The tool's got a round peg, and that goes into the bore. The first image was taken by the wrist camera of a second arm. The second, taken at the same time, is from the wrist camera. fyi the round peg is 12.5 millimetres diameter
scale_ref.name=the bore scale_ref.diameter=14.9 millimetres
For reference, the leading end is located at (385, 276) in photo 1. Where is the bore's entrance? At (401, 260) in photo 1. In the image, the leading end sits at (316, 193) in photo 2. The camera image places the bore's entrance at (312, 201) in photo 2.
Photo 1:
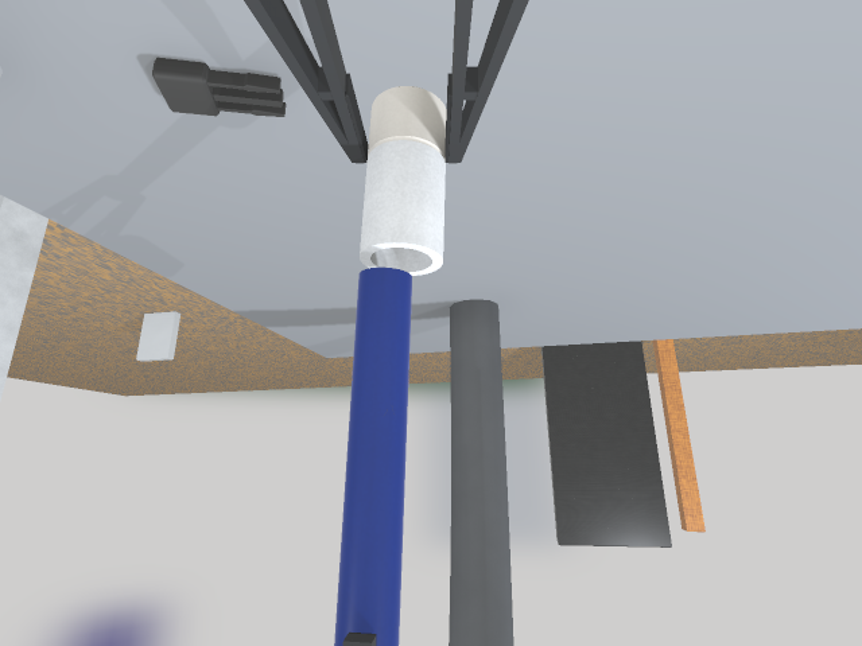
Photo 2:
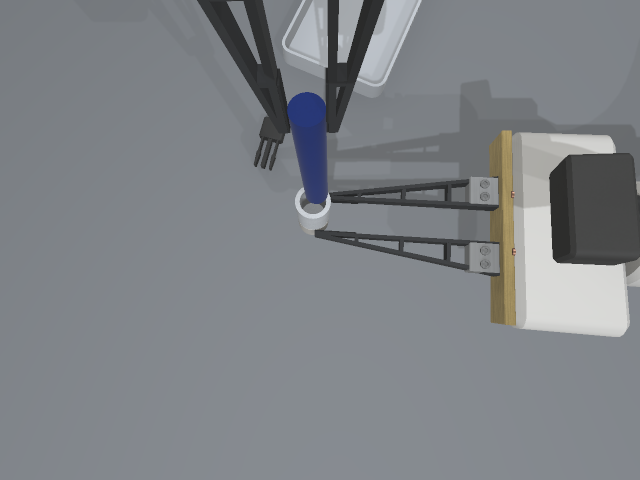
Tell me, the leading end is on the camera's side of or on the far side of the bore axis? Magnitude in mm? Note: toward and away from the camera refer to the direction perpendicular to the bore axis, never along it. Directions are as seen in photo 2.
Far side, 3.1 mm
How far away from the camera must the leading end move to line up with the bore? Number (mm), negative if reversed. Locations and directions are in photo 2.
-3.1
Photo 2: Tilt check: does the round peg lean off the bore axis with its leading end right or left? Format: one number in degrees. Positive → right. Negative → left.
2
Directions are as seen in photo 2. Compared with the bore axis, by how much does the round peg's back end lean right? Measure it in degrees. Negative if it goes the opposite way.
-2
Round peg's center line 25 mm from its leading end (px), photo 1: (380, 383)
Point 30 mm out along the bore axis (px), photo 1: (394, 385)
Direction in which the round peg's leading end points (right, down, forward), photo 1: [0.02, -0.97, 0.25]
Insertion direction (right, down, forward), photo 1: [0.03, -0.96, 0.28]
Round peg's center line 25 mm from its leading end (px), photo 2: (314, 175)
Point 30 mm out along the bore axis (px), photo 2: (312, 181)
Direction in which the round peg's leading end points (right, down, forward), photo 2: [0.02, 0.21, 0.98]
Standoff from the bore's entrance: 4.9 mm
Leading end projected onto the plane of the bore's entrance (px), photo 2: (316, 196)
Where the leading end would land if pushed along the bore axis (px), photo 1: (387, 257)
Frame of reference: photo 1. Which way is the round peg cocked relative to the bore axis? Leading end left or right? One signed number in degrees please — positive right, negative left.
-1
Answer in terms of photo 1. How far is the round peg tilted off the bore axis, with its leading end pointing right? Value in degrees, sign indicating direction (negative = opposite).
-1
